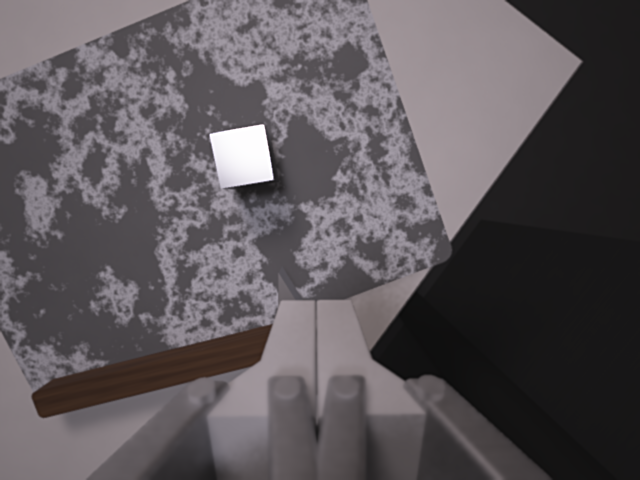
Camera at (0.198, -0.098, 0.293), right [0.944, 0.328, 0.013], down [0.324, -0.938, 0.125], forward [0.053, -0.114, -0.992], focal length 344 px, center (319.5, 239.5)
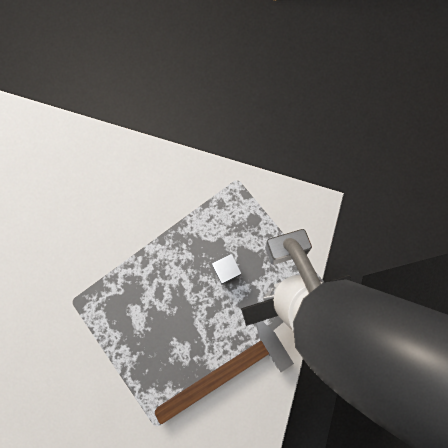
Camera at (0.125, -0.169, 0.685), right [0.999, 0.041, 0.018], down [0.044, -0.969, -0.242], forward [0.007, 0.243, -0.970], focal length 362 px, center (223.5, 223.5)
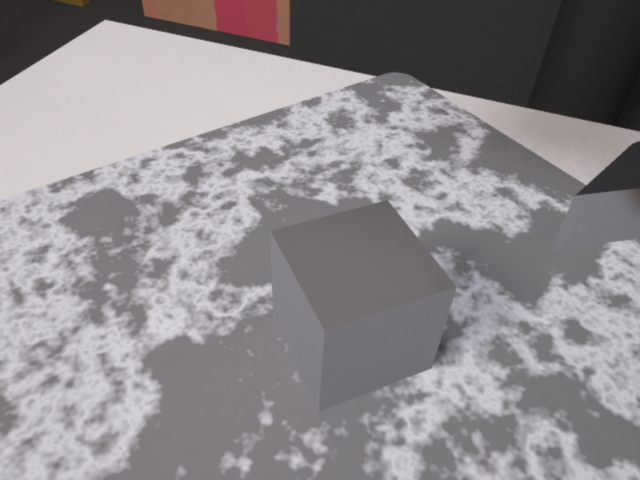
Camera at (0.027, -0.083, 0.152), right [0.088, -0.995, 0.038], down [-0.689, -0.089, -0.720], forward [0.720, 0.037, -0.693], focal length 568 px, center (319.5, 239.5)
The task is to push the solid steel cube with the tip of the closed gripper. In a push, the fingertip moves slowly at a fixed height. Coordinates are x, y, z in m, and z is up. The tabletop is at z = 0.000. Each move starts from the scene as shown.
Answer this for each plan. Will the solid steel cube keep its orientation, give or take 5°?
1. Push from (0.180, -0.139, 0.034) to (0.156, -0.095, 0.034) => No
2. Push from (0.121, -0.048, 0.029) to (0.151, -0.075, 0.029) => No
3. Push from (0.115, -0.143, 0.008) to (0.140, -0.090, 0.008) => No
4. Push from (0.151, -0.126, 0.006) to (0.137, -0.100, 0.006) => No
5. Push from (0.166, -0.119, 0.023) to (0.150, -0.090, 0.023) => No
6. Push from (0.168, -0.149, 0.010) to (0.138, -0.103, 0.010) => No
